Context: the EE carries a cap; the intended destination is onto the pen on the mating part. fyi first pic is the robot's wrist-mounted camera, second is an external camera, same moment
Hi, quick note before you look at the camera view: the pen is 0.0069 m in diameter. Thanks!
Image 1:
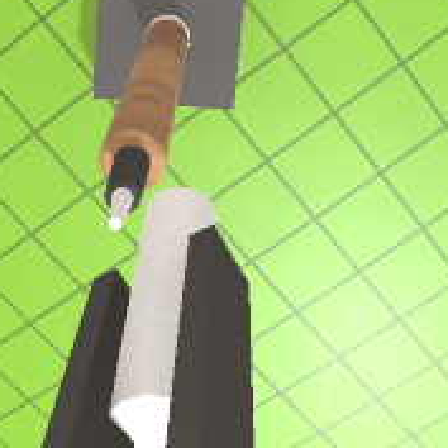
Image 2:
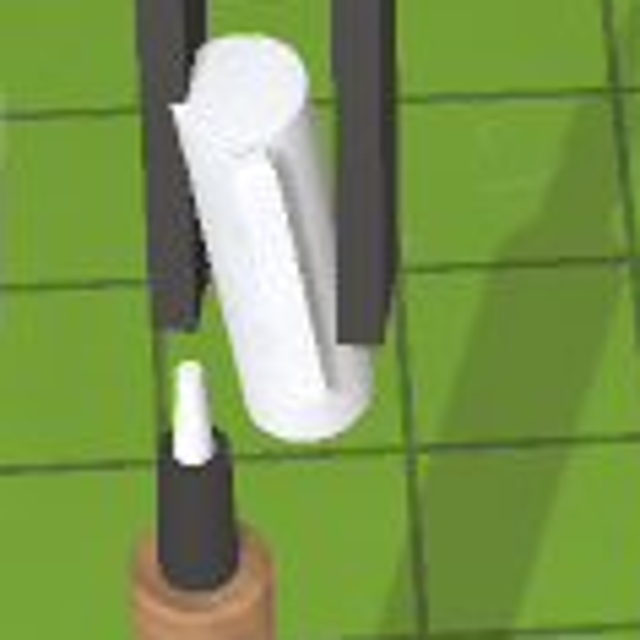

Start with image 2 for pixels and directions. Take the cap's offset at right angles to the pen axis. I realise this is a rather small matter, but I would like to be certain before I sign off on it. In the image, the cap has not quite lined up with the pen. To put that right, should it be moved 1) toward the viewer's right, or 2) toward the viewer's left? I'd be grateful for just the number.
2
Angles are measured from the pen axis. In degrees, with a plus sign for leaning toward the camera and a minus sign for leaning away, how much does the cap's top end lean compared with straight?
+7°
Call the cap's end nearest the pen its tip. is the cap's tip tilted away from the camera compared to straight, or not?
yes
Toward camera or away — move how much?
4 mm away from the camera.
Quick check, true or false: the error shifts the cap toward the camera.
True
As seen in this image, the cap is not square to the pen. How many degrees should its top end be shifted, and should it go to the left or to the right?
7 degrees, to the right
